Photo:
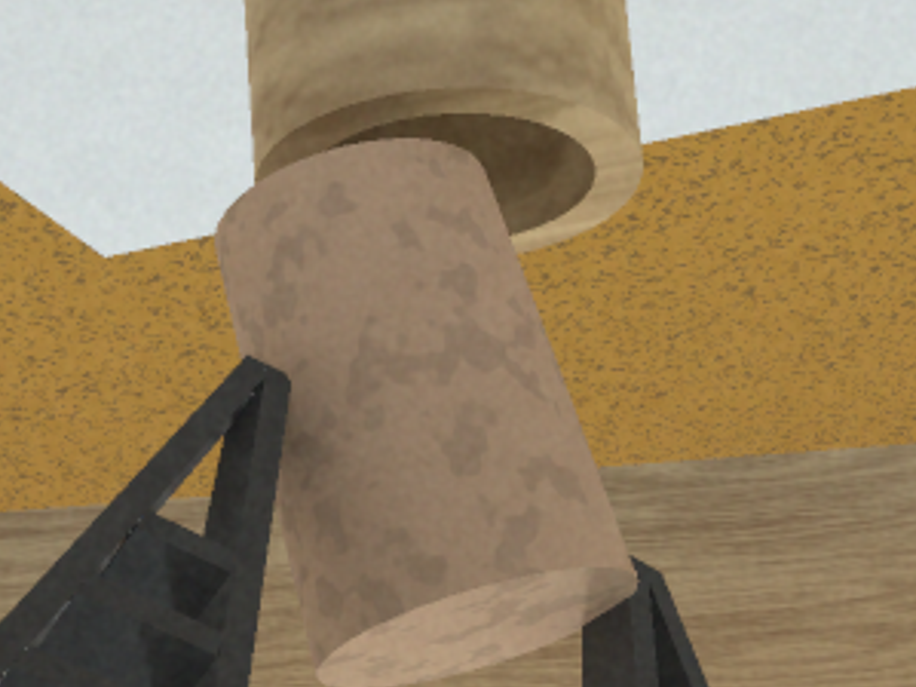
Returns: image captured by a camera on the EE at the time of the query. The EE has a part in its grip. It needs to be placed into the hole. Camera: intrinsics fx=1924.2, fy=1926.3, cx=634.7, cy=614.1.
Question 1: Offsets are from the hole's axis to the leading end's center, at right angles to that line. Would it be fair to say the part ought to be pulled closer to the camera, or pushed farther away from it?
pushed
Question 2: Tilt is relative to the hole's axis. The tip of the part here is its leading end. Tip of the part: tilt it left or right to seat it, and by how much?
Right by 11.9°
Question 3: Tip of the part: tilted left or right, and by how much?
Left by 11.9°
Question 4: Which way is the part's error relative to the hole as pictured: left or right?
Left
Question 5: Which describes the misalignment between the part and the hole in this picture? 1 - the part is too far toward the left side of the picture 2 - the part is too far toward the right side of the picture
1
